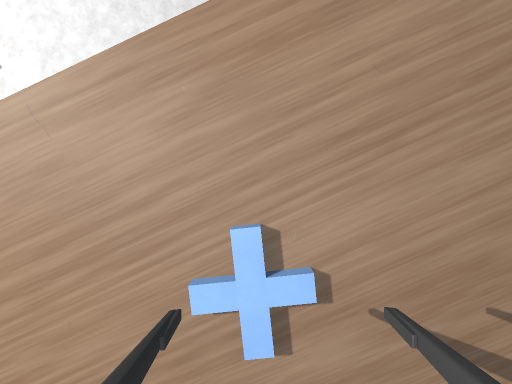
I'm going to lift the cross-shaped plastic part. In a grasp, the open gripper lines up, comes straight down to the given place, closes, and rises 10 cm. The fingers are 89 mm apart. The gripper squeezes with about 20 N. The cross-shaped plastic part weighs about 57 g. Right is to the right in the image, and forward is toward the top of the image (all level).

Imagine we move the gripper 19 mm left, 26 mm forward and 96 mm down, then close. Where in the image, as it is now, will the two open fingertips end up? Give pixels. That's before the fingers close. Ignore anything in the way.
(196, 219) and (301, 217)

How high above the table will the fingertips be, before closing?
4 mm

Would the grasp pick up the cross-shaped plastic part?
No.

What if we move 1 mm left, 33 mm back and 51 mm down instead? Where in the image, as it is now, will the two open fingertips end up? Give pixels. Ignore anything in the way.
(205, 319) and (340, 318)

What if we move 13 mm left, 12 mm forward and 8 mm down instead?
(158, 280) and (346, 278)

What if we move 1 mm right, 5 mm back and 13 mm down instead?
(193, 308) and (371, 306)

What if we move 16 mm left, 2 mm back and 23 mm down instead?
(166, 292) and (330, 291)
